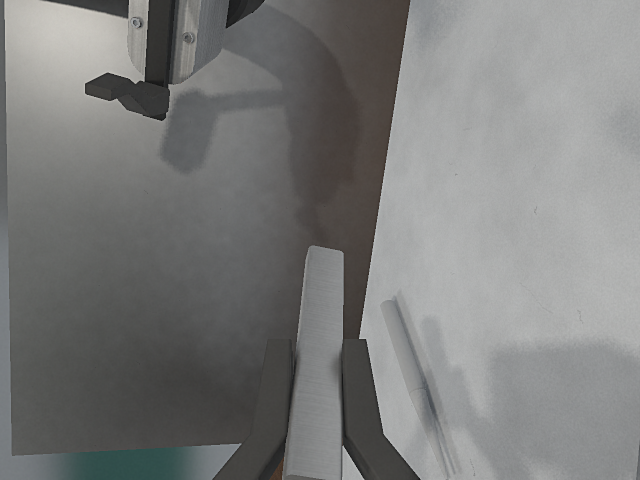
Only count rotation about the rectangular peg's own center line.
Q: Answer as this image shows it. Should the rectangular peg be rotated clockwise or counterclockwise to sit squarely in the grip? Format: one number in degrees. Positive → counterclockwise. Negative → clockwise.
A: 12
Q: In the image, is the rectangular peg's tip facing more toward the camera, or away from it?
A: away
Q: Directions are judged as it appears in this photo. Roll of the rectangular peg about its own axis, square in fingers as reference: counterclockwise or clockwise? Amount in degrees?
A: clockwise, 12°
